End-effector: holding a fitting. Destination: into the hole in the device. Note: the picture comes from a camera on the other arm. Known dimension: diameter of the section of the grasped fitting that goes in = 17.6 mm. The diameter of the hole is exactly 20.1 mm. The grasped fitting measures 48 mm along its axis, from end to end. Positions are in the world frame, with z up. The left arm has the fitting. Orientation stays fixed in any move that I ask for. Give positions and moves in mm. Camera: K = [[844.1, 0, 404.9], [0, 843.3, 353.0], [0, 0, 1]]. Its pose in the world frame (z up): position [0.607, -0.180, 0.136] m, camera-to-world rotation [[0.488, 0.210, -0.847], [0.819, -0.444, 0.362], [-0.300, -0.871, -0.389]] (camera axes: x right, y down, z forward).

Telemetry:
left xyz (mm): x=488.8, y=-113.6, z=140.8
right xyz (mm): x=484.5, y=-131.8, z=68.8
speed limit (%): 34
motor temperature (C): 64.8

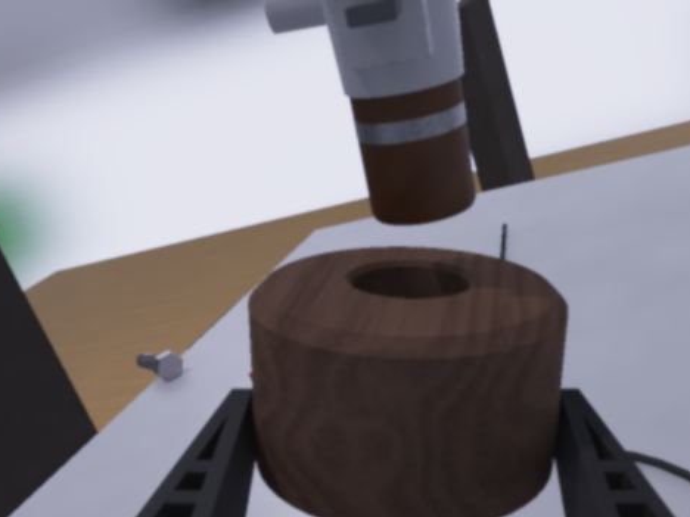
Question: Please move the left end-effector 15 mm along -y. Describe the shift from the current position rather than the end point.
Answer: x=0.0, y=-15.0, z=0.0
